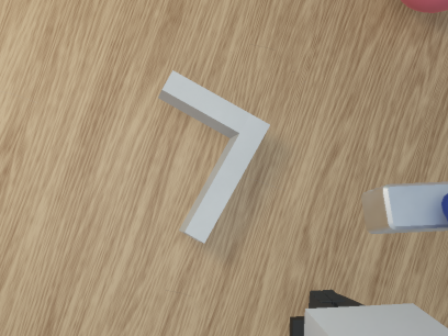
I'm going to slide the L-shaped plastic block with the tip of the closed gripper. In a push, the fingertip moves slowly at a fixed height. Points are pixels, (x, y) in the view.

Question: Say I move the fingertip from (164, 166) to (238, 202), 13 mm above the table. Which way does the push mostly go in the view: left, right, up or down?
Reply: right

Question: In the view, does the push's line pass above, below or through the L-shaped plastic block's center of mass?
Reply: Below it

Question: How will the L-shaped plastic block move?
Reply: It slides, and turns counterclockwise by about 35° (seen from above).
